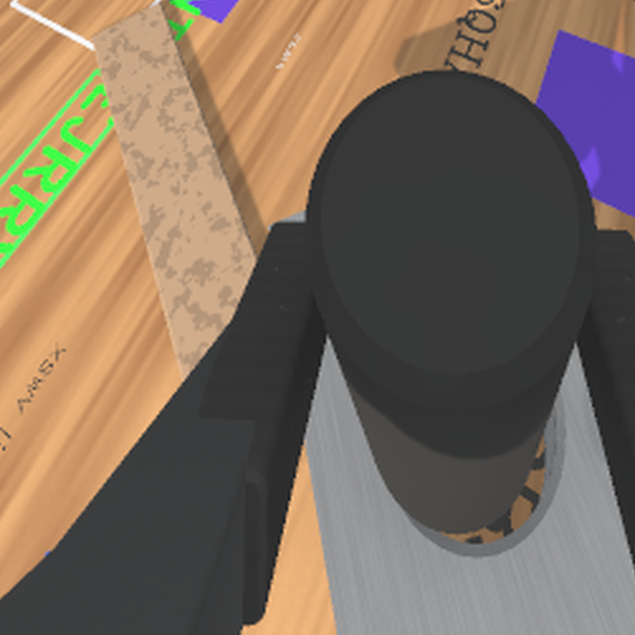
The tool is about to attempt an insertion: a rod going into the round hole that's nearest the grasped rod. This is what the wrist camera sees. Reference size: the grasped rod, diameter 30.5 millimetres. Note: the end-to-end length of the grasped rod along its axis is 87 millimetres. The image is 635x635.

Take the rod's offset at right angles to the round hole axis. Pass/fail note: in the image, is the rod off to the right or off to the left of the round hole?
Off to the left
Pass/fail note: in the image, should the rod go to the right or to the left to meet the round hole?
To the right
